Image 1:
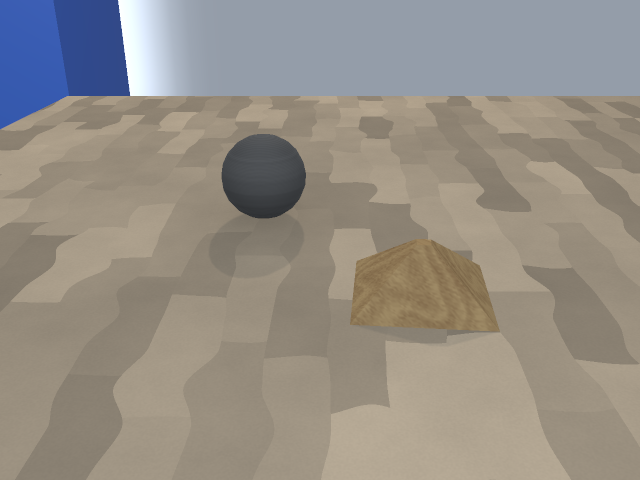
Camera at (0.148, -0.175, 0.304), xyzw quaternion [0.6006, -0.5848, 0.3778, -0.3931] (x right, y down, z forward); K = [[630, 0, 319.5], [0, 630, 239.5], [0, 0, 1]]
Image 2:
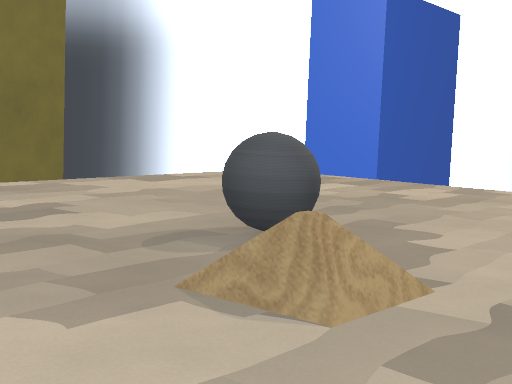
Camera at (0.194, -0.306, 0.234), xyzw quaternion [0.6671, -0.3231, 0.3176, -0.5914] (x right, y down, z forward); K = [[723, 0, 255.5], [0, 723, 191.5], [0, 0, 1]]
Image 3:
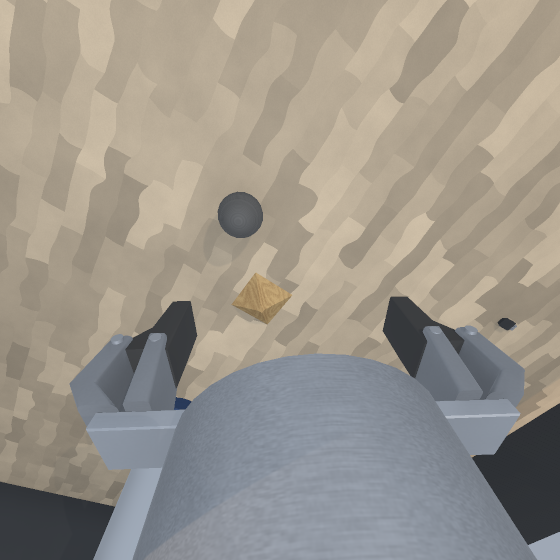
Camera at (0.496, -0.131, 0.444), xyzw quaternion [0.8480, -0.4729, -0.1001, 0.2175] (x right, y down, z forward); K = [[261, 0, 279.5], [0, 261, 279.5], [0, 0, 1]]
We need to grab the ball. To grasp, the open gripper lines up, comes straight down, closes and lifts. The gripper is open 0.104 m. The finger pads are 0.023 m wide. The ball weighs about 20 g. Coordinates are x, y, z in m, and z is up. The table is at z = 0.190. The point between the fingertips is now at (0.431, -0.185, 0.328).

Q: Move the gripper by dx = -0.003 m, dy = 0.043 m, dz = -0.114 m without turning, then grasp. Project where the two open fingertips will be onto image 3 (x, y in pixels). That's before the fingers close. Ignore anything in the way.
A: (180, 224) and (298, 222)

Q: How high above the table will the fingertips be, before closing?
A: 0.024 m

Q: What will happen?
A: It's held firmly, and lifts cleanly.
